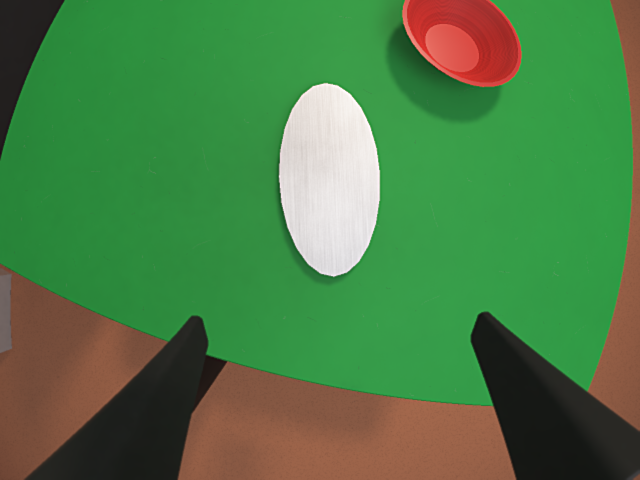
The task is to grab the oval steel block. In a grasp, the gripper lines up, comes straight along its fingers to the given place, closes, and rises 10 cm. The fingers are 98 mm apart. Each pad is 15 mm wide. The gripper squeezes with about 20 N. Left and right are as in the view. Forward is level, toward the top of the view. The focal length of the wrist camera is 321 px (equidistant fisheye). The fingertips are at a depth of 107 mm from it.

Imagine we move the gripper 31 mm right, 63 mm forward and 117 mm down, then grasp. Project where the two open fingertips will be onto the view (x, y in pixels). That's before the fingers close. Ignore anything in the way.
[303, 191] and [437, 194]

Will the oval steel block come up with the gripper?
No.
